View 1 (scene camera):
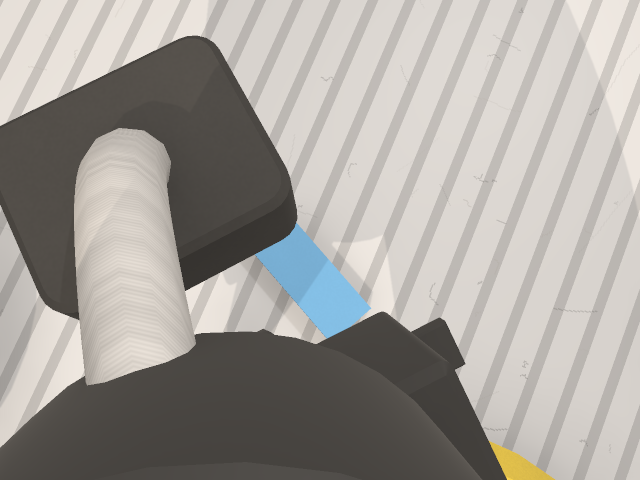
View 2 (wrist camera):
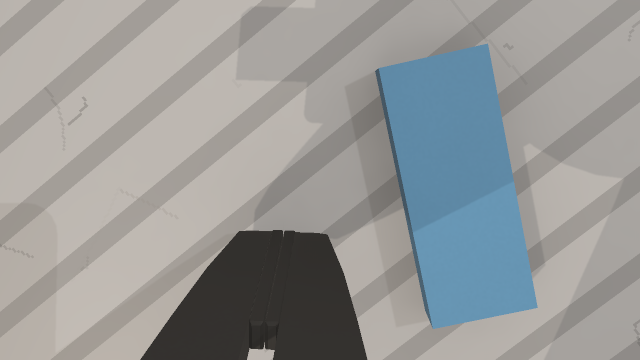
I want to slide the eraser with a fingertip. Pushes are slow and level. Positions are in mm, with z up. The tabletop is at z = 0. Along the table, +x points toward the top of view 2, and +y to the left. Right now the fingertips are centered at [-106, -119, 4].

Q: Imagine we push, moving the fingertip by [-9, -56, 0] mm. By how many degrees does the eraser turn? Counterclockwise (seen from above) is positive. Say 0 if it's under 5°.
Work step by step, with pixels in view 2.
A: The push goes from [283, 240] to [556, 285].
In view 2, it goes mostly right.
The center of mass is at [454, 186].
The push's line passes below the center of mass.
Pushing right, below the center of mass, turns it counterclockwise.
Answer: 47

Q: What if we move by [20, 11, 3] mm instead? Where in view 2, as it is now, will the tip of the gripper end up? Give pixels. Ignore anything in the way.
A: [225, 146]

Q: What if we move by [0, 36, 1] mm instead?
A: [107, 240]
